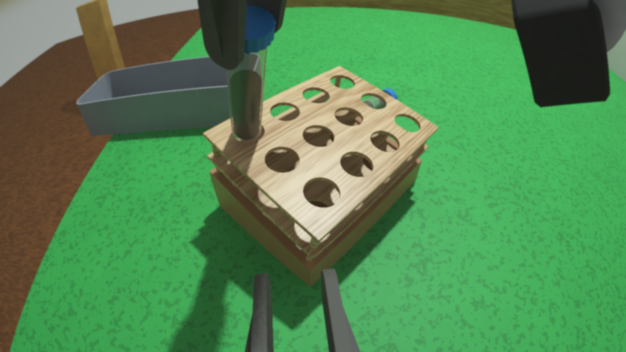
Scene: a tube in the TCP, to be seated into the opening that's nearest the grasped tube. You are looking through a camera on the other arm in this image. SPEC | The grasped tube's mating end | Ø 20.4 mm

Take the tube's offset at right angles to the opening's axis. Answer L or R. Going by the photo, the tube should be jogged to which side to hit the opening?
R
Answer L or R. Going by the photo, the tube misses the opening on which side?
L
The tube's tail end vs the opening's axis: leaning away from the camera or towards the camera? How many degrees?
Towards, 16 deg
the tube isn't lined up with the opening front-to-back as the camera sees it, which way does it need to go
back, away from the camera
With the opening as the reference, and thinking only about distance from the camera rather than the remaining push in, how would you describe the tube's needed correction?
Further from the camera
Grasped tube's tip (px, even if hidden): [246, 130]
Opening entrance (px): [248, 131]
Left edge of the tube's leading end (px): [233, 130]
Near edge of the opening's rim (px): [249, 142]
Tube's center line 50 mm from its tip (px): [245, 82]
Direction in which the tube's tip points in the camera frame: [-0.17, 0.38, 0.91]
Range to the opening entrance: 21.4 cm
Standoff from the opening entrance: 3 mm
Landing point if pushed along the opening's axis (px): [246, 133]
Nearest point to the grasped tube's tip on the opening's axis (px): [248, 128]
